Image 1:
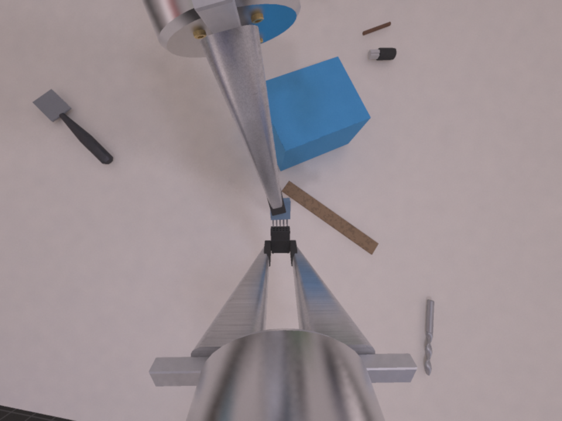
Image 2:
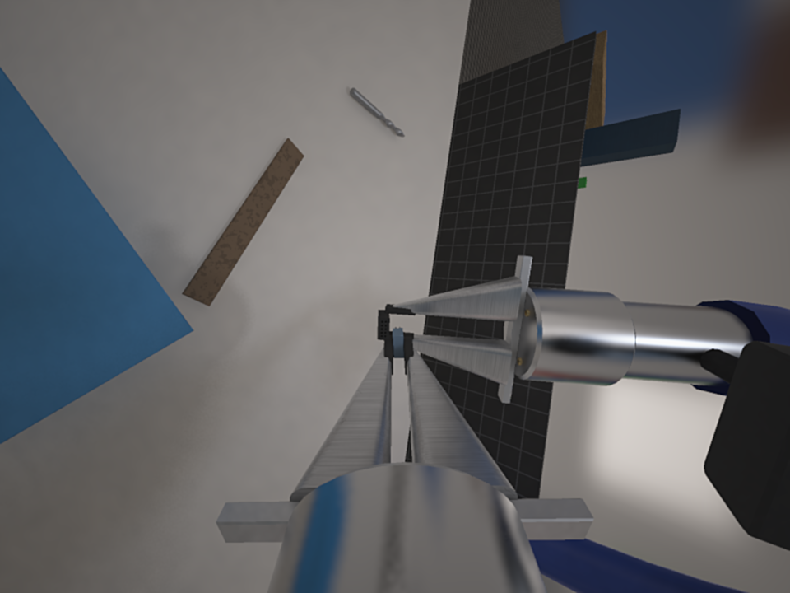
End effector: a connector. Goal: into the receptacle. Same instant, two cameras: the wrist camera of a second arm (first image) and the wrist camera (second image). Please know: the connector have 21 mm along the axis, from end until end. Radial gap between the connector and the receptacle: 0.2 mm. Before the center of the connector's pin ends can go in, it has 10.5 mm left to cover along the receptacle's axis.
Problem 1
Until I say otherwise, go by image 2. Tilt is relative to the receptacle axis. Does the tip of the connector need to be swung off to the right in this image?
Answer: No.
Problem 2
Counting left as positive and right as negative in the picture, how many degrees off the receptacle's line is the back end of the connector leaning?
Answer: 3.2°
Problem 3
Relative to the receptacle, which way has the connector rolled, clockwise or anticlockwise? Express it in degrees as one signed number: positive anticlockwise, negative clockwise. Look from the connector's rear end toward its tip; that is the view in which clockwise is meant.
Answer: 5.1
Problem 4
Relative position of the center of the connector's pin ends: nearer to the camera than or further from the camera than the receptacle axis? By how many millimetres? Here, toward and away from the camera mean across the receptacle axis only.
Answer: 1.8 mm further
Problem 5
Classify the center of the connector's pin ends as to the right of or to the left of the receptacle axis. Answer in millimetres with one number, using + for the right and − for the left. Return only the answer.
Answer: 8.8
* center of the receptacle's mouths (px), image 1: [280, 229]
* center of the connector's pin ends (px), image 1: [280, 225]
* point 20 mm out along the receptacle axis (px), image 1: [280, 207]
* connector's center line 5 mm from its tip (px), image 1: [280, 219]
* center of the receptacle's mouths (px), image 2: [383, 329]
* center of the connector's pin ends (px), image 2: [398, 335]
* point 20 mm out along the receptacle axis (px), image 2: [384, 339]
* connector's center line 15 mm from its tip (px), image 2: [398, 343]
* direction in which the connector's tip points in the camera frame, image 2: [0.00, -0.20, 0.98]
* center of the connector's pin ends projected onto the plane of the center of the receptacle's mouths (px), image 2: [396, 329]
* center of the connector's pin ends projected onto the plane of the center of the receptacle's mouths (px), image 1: [280, 236]
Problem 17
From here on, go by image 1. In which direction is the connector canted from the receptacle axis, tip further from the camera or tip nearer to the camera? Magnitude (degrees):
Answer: 3.4° nearer
